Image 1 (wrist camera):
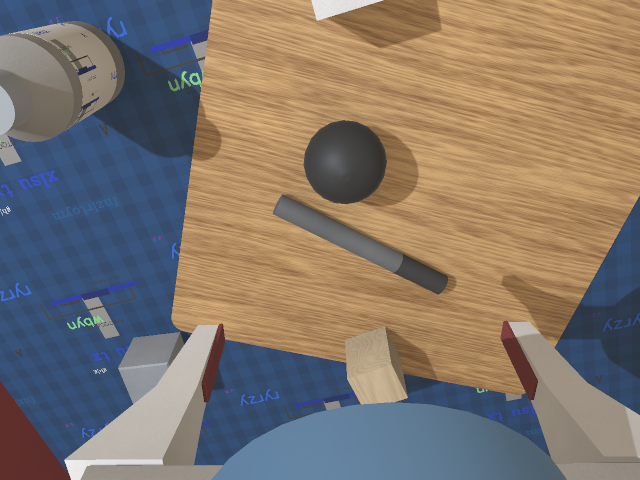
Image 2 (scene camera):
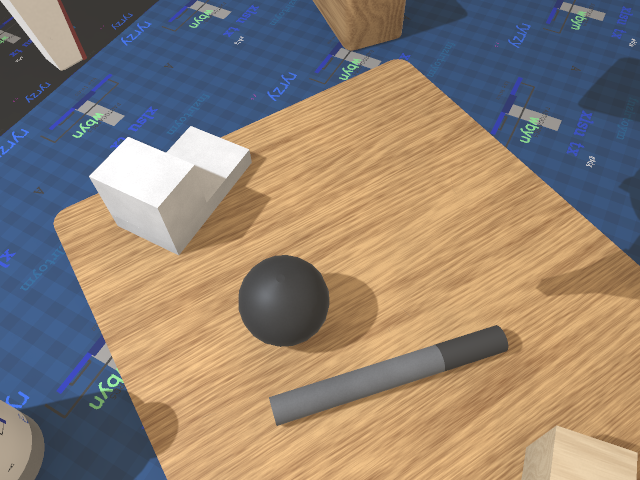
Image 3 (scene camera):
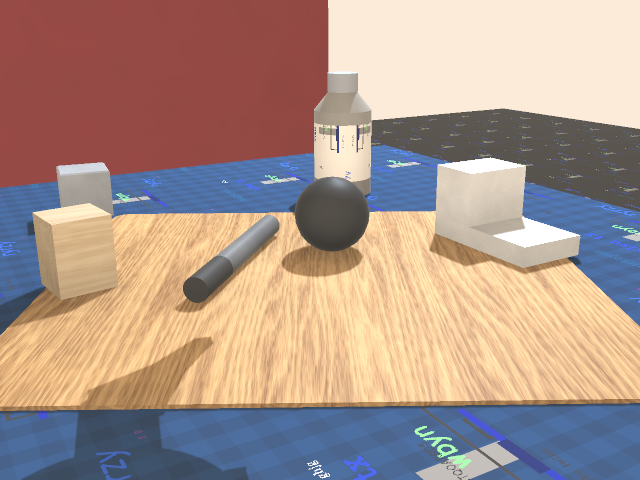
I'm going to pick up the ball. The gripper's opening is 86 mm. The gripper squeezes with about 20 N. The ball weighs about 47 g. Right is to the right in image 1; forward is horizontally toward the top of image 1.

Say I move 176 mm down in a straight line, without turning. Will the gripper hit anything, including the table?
No
